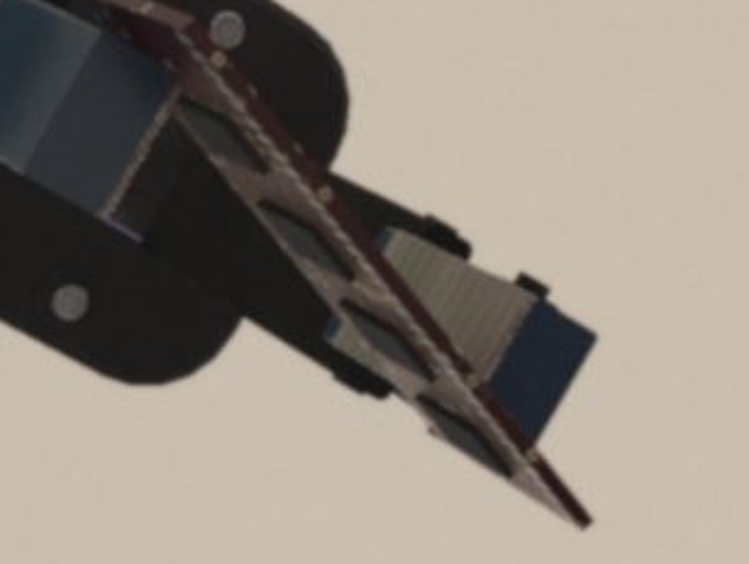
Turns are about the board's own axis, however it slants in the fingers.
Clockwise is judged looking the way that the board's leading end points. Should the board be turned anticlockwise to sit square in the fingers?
No
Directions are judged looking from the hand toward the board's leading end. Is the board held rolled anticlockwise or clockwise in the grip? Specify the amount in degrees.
Anticlockwise, 19 degrees
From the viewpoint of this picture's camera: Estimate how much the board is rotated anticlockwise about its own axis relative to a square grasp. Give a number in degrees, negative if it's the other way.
-19
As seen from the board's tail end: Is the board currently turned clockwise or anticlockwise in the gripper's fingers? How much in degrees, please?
Anticlockwise, 19 degrees
